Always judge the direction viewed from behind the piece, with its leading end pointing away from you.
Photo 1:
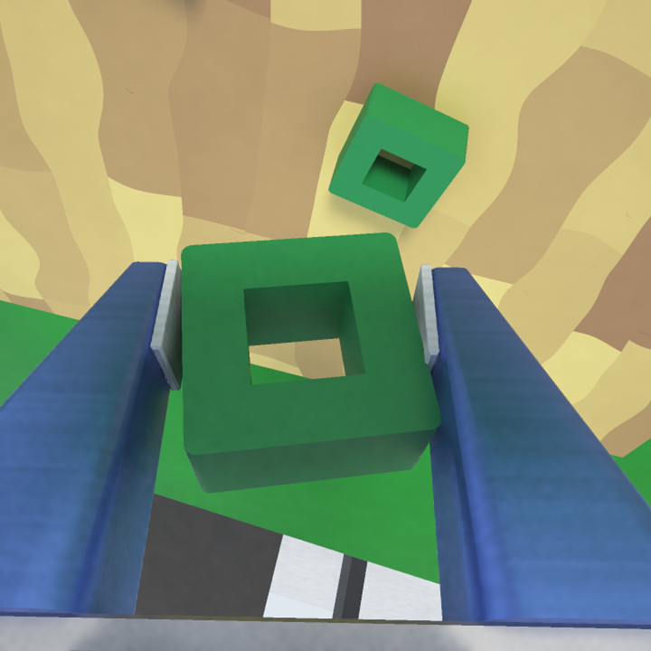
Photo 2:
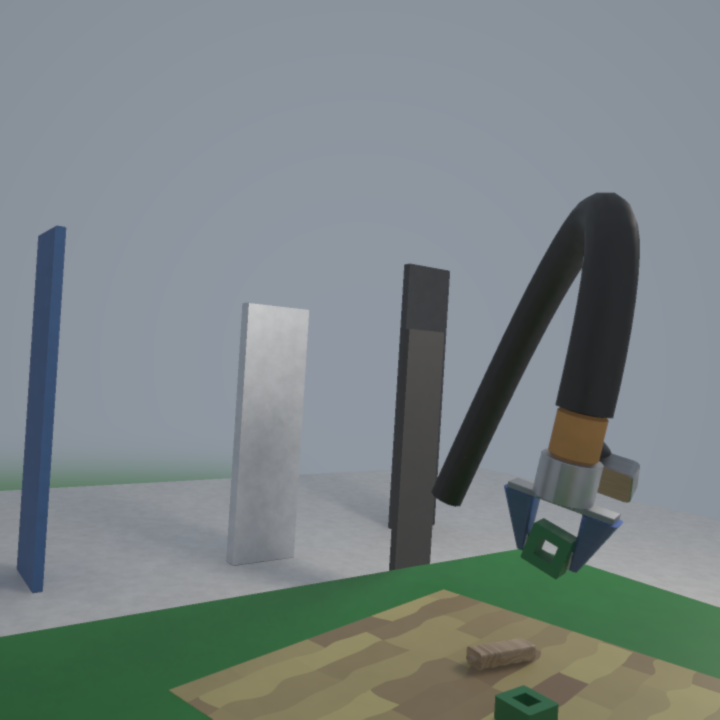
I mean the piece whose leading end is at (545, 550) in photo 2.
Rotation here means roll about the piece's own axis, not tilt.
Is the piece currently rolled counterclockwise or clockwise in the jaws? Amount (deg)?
9 degrees counterclockwise

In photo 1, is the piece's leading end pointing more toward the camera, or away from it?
Away

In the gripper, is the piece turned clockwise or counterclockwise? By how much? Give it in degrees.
9 degrees counterclockwise
